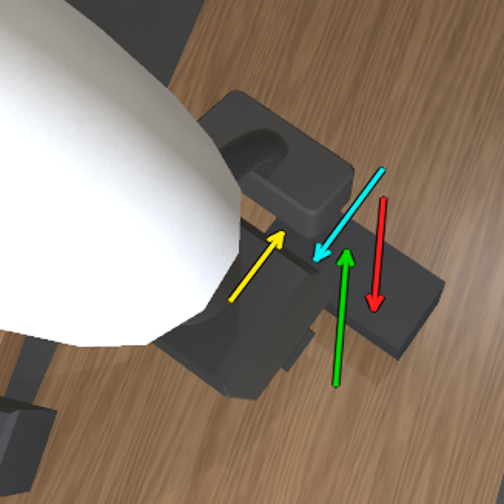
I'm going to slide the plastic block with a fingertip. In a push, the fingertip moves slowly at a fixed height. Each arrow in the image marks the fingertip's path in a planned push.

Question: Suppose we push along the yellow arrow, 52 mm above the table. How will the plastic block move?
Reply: It slides, and turns clockwise by about 20° (seen from above).
